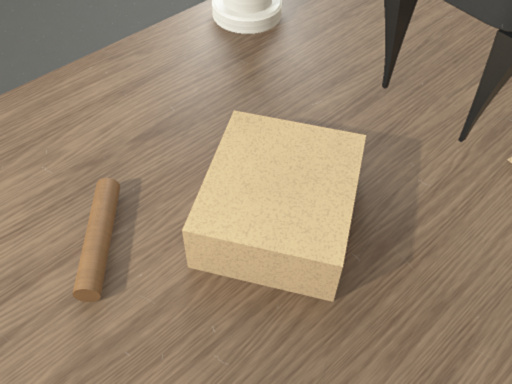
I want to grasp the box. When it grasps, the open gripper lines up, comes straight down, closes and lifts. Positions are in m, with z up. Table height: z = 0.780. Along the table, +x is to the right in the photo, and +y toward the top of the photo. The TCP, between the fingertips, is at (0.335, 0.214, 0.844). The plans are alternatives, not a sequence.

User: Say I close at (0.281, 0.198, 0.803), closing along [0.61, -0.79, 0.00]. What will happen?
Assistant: It slips out as the fingers close.

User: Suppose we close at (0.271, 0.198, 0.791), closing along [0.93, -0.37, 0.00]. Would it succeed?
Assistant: No.

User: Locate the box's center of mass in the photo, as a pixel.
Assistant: (279, 199)
